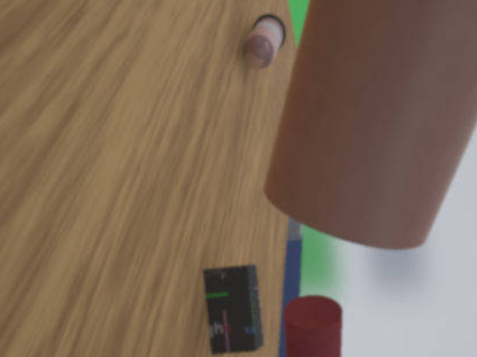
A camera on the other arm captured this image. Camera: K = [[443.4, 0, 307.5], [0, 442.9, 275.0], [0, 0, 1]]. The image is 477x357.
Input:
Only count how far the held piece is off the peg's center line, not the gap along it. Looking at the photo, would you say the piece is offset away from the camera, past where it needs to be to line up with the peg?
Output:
No
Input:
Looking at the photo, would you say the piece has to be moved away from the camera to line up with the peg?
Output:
Yes
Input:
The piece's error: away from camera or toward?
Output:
Toward the camera.
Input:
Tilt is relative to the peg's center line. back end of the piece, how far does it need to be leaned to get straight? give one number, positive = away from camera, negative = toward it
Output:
-5.3°
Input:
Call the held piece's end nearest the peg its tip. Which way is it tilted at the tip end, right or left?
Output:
left
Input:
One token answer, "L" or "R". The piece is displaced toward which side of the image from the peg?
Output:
R
